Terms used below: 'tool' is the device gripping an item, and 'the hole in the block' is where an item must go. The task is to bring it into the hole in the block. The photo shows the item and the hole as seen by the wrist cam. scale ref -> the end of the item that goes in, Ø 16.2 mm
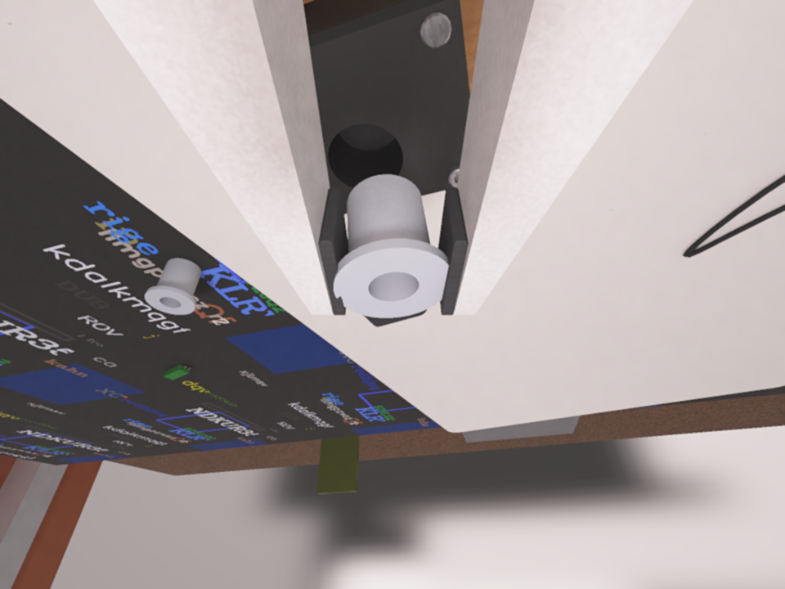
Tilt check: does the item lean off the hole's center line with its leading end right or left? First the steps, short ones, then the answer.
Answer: Leading end at (384, 205)
20 mm back along its center line: (392, 280)
If it were straight, that would be at (385, 278)
The difference has a component of 8.0 px right
At about 5.39 px/mm, that's 8.0 / 5.39 = 1.5 mm
Its rear end leans asin(1.5 / 20) = 4° that way, so its leading end points left
Final answer: left
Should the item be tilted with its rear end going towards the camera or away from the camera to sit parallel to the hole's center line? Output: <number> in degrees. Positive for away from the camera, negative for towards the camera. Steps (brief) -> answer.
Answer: If it were straight, the item would be seen about 41° from end-on
It's seen about 43° from end-on
Its rear end leans 43 - 41 = 2° away from the camera, so its leading end points towards the camera
Final answer: -2
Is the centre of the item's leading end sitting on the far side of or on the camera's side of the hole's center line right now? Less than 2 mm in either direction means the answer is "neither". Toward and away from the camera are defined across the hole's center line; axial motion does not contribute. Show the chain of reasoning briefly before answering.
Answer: Leading end at (384, 205), hole at (365, 160)
Gap along the axis ≈ 24.7 mm
Pushed straight in, it lands at (384, 140)
Its miss has a component of 19.9 px towards the camera
Scale that way ≈ 3.47 px/mm
Offset = 19.9 / 3.47 = 5.7 mm
Final answer: camera's side
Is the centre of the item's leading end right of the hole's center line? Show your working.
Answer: Leading end at (384, 205), hole at (365, 160)
Gap along the axis ≈ 24.7 mm
Pushed straight in, it lands at (384, 140)
Its miss has a component of 18.2 px right
Scale that way ≈ 3.83 px/mm
Offset = 18.2 / 3.83 = 4.8 mm
Final answer: yes
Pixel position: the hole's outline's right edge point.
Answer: (403, 161)
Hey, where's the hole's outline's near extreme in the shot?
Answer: (365, 123)
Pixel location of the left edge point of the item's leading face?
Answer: (347, 206)
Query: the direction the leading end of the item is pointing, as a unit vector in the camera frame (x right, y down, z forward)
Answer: [-0.09, -0.83, 0.55]
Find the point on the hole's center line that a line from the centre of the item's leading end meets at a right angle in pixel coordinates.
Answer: (363, 224)
